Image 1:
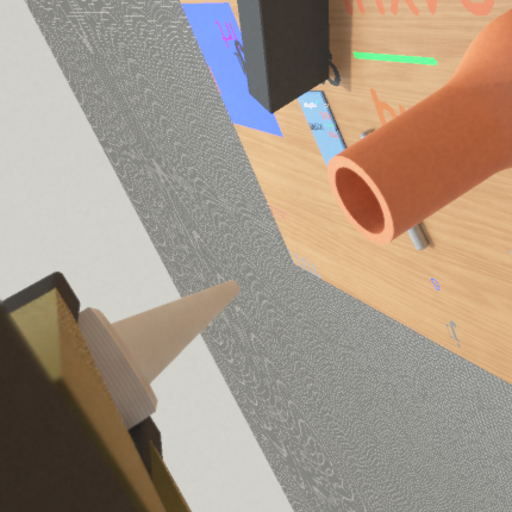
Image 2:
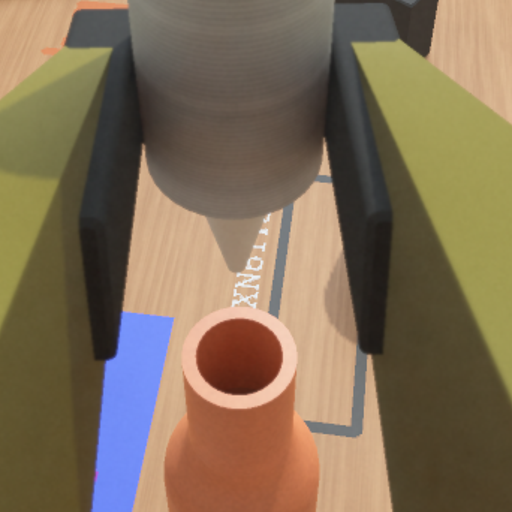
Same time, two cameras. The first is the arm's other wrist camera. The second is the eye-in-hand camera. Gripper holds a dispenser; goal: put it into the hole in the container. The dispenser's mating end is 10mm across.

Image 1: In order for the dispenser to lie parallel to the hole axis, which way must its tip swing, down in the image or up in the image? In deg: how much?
0°
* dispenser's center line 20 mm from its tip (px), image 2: (234, 141)
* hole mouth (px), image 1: (359, 200)
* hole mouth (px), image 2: (239, 355)
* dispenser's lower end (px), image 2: (236, 265)
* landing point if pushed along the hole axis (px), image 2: (238, 368)
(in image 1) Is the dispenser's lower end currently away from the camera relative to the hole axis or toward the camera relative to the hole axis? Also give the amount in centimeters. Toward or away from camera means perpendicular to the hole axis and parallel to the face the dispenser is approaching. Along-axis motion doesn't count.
0.17 cm toward
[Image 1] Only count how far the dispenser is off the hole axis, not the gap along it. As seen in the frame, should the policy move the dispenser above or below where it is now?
Above
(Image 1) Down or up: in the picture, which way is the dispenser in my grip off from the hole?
down
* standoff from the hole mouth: 2.18 cm
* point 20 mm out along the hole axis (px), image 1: (242, 276)
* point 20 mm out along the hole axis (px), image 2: (237, 261)
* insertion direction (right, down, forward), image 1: [0.84, -0.54, 0.08]
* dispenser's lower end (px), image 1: (236, 285)
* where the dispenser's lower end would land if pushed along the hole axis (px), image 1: (366, 202)
